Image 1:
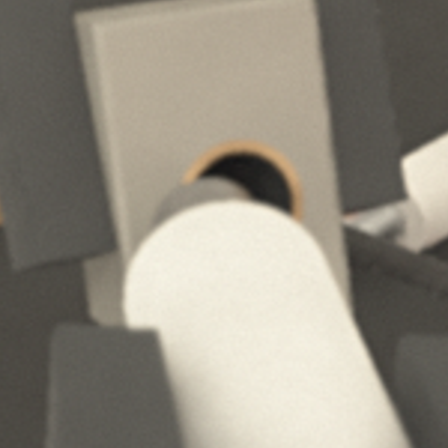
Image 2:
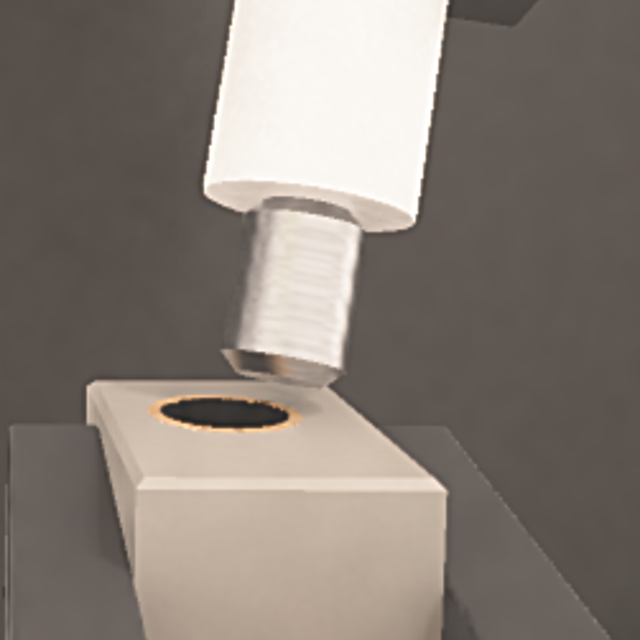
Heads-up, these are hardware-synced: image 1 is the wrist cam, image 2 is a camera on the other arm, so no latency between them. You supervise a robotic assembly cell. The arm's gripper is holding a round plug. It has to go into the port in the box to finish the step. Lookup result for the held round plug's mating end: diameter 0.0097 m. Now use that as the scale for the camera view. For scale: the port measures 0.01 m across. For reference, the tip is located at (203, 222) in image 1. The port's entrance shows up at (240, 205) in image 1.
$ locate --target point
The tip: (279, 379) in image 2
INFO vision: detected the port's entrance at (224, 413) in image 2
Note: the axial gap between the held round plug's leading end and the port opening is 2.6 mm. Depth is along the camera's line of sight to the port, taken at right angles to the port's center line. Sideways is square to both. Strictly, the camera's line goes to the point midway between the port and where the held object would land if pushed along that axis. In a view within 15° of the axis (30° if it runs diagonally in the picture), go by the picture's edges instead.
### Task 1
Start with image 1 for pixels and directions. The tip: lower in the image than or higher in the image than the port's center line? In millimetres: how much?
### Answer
2.8 mm lower

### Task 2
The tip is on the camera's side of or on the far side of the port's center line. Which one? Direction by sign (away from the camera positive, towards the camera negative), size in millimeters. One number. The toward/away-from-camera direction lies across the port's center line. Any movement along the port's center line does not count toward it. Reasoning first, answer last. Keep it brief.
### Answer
Image 1: tip at (203, 222), port at (240, 205)
Image 2: tip at (279, 379), port at (224, 413)
Let g be the gap along the axis, d the offset away from image 1's camera, and s the offset downward in image 1
s ≈ 2.8 mm
In image 1 it looks -2.4 mm out along the axis: 0.34 g + 0.94 d - 0.02 s = -2.4
In image 2 it looks 2.8 mm out along the axis: 0.97 g + 0.09 d + 0.22 s = 2.8
Solving: g = 2.6 mm, d = -3.4 mm
=> -3.4

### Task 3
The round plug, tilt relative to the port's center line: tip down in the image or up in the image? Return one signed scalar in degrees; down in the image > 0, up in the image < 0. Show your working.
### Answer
Tip at (203, 222)
30 mm back along its center line: (259, 397)
If it were straight, that would be at (330, 284)
The difference has a component of 133.5 px down in the image
At about 13.91 px/mm, that's 133.5 / 13.91 = 9.6 mm
Its rear end leans asin(9.6 / 30) = 19° that way, so its tip points up in the image
=> -19

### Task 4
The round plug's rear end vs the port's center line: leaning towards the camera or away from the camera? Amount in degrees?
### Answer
1° towards

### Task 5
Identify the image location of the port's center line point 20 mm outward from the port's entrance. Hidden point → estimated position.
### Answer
(322, 240)

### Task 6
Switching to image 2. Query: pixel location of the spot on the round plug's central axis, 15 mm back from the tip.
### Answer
(309, 194)

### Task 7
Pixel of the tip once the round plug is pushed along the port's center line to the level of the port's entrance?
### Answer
(278, 412)

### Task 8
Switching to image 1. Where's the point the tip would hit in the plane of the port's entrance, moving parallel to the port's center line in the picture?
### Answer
(194, 218)
